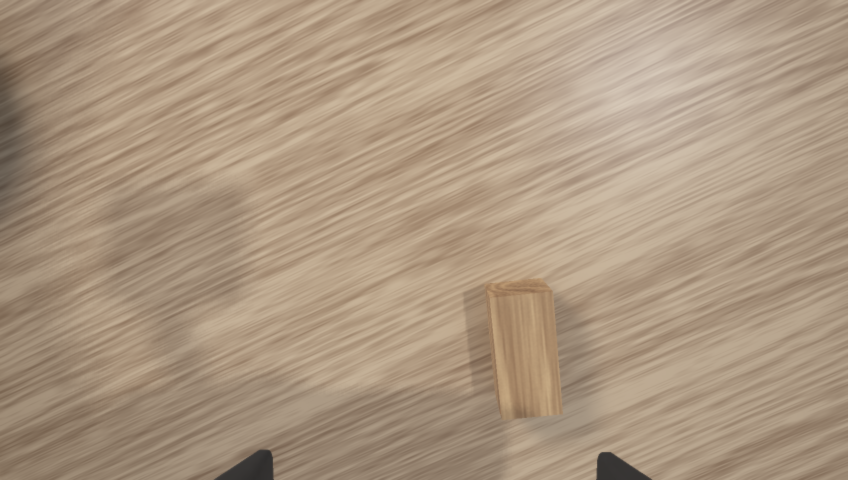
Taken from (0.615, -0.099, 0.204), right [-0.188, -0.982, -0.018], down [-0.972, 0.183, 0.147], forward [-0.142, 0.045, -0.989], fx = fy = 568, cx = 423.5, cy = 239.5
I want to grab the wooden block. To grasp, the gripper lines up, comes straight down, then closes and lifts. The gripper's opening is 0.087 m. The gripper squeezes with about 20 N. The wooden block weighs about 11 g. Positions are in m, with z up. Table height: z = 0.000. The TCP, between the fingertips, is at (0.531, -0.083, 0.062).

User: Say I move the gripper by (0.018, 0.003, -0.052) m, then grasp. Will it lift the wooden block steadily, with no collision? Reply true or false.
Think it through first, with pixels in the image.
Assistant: Open fingertips: (294, 352) and (538, 353)
Their height above the table: 0.010 m
Way in: a finger hits the wooden block at (546, 383).
Answer: false

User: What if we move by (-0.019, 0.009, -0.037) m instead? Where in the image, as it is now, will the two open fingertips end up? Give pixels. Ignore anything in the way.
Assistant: (290, 472) and (547, 474)

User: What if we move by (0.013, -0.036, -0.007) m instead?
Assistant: (395, 400) and (712, 402)
